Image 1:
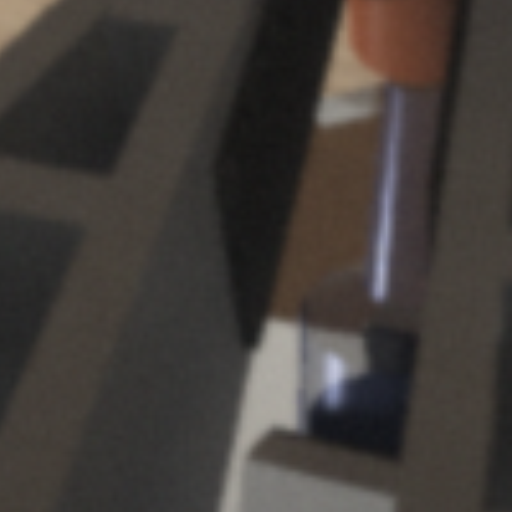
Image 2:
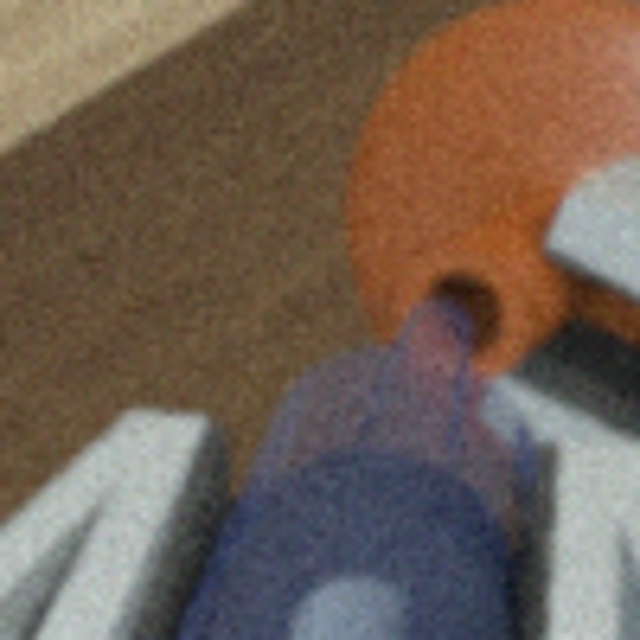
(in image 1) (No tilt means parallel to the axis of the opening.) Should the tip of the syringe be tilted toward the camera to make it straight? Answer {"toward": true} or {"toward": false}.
{"toward": true}
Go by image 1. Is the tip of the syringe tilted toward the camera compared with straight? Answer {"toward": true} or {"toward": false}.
{"toward": false}
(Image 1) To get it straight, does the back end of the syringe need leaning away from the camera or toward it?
Away from the camera
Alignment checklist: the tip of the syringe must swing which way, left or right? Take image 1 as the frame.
left
